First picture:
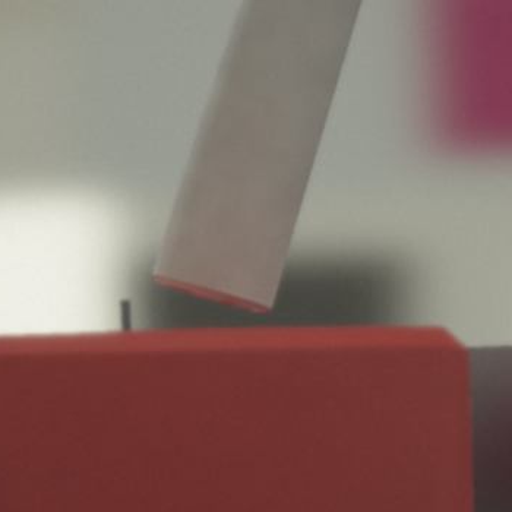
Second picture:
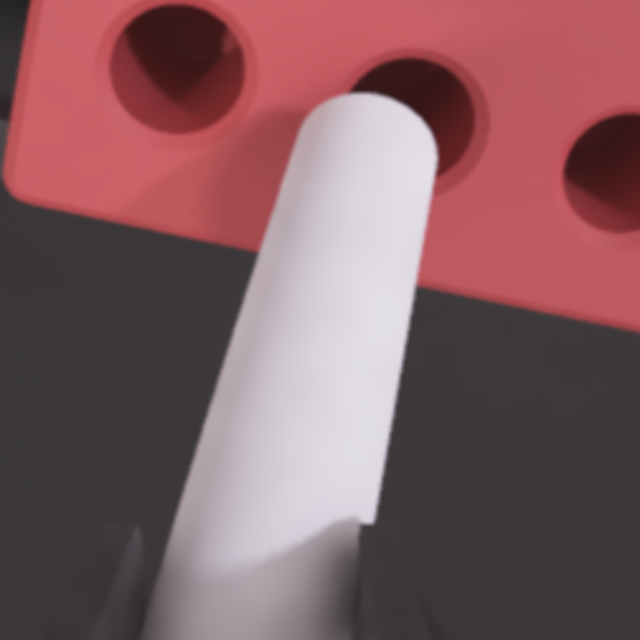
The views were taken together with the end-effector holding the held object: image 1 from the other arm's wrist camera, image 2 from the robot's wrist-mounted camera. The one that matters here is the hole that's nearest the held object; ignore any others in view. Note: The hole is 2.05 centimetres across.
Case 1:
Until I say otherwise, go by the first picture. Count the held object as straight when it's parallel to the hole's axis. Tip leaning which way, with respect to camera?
Away from the camera.
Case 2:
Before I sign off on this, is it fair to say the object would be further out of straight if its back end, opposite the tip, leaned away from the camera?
No
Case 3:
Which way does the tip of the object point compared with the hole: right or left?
Left
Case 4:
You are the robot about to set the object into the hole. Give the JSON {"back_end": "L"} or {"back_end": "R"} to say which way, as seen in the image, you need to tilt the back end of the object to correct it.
{"back_end": "L"}
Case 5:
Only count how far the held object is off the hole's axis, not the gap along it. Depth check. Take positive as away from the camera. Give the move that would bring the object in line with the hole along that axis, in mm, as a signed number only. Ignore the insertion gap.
+6.8
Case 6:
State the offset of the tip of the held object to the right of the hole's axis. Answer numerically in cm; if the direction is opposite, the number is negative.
+0.11
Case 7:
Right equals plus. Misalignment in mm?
1.1 mm
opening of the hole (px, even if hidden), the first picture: (204, 371)
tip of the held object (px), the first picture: (210, 297)
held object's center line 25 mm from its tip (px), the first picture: (254, 149)
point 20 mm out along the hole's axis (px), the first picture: (203, 253)
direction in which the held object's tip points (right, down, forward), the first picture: [-0.27, 0.96, 0.03]
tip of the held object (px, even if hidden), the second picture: (367, 149)
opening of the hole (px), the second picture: (409, 126)
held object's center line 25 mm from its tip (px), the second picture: (339, 261)
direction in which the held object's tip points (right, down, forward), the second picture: [0.12, -0.64, 0.76]
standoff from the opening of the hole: 1.11 cm
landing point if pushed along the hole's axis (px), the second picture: (363, 123)
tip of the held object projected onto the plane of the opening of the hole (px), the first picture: (211, 368)
